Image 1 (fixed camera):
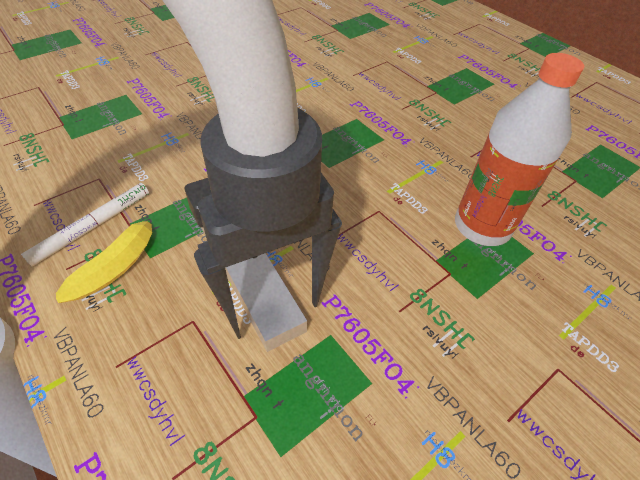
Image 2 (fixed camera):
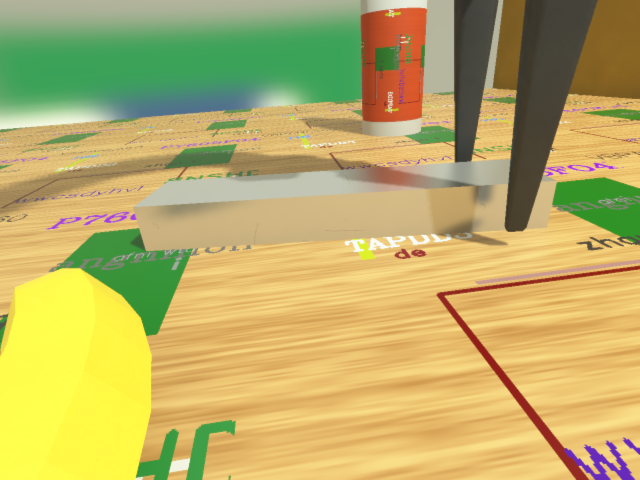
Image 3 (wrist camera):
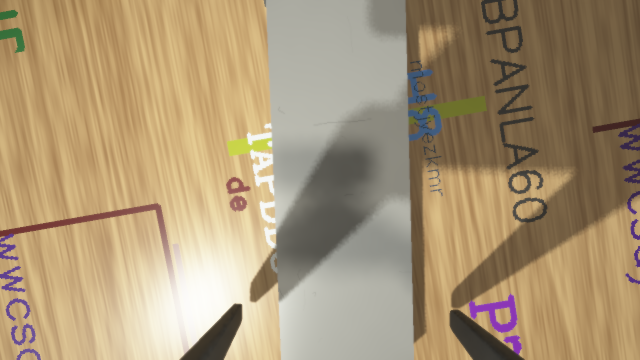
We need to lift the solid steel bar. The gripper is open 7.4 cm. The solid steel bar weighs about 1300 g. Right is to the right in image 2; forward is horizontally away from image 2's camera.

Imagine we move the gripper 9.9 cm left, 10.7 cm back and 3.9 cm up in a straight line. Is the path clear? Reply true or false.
false
